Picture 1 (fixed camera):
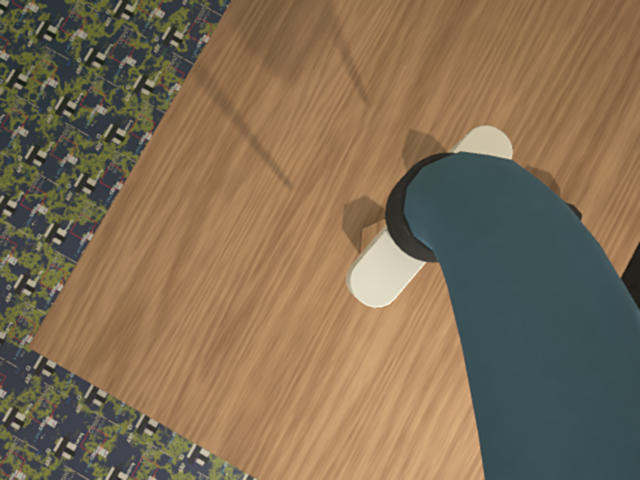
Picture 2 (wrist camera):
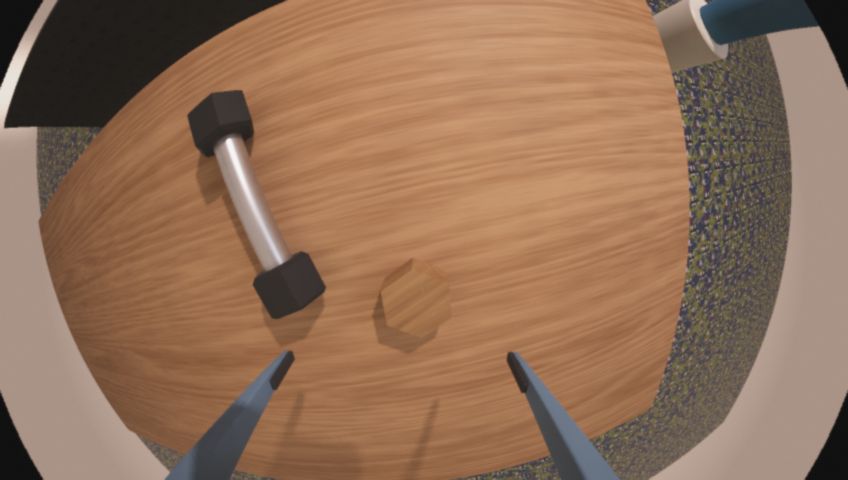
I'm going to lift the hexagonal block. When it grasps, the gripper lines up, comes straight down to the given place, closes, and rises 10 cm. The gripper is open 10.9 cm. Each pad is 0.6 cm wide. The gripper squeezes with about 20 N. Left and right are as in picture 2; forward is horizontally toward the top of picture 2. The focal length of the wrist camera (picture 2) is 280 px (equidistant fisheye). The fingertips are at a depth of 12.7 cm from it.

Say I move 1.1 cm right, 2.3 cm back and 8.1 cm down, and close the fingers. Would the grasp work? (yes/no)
no
